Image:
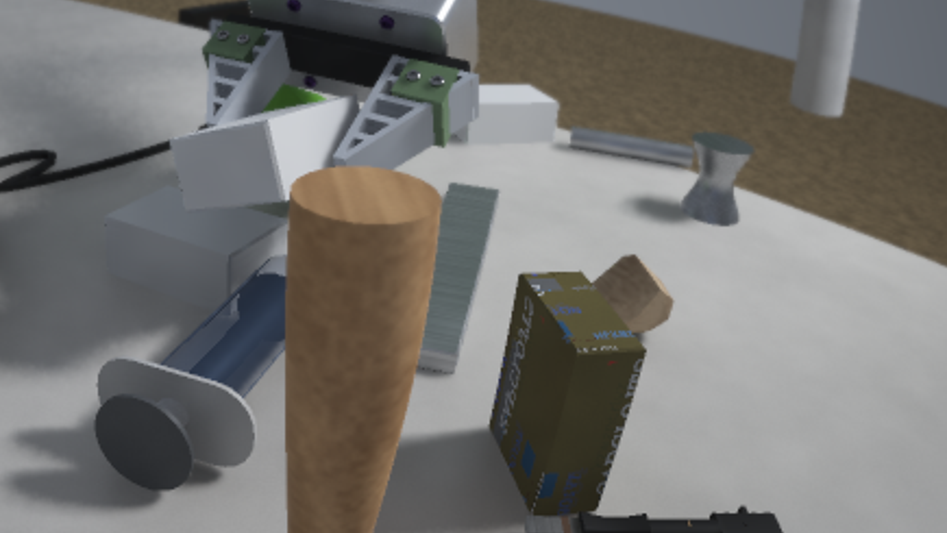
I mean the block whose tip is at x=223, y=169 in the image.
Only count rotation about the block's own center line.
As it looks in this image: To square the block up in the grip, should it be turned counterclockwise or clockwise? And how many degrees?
clockwise, 23°

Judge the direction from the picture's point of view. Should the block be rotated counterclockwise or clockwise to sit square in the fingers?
clockwise
